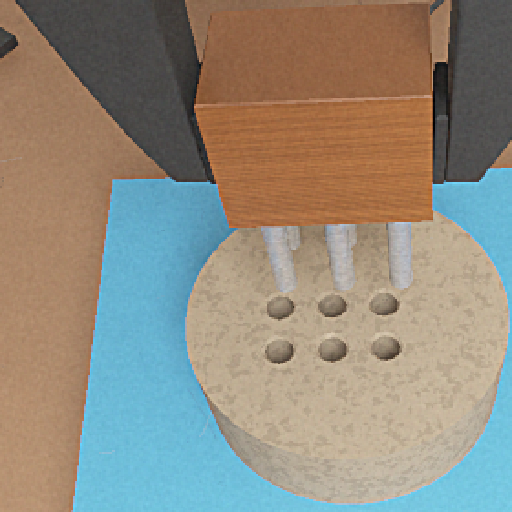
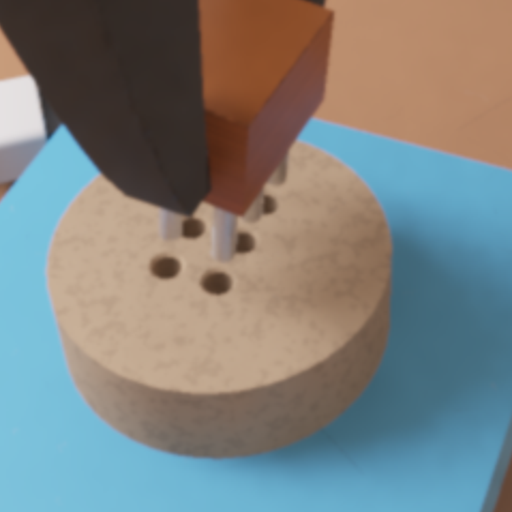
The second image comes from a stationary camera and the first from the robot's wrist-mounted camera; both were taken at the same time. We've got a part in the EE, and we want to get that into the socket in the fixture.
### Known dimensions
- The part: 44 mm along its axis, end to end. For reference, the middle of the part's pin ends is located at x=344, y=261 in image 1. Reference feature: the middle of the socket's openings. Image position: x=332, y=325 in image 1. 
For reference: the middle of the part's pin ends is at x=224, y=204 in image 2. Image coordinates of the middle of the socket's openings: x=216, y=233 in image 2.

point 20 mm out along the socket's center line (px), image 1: x=324, y=264
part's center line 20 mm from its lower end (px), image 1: x=333, y=179
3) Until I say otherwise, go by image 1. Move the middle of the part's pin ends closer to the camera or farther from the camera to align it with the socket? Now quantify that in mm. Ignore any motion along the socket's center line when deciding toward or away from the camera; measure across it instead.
4.5 mm closer
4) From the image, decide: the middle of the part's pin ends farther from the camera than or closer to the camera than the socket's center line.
farther
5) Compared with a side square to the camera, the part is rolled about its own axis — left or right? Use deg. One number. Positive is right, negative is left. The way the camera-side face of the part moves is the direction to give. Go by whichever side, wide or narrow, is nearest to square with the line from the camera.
-8
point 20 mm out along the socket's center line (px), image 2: x=209, y=169
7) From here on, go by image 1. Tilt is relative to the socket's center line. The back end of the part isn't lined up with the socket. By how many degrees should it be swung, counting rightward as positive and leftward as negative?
+2°
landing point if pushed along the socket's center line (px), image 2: x=229, y=252
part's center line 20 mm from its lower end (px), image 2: x=228, y=135
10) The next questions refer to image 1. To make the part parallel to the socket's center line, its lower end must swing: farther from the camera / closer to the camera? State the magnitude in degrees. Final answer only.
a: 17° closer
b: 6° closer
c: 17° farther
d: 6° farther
d
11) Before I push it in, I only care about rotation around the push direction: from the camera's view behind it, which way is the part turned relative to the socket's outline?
Clockwise
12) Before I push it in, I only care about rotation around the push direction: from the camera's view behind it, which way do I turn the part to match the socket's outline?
Counterclockwise
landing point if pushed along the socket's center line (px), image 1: x=349, y=307
